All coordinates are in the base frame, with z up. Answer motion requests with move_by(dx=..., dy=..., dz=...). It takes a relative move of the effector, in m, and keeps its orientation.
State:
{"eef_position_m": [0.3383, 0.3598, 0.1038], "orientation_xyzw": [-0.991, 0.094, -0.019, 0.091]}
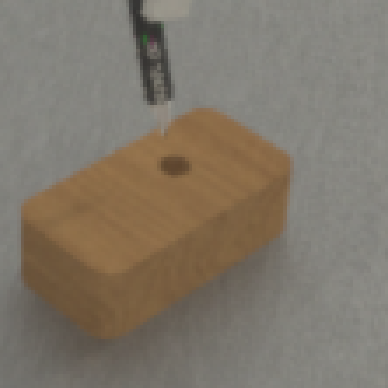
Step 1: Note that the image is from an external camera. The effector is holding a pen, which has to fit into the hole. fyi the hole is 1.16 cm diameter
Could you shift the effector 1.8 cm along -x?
move_by(dx=-0.0180, dy=0.0000, dz=0.0000)
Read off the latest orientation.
[-0.991, 0.094, -0.019, 0.091]
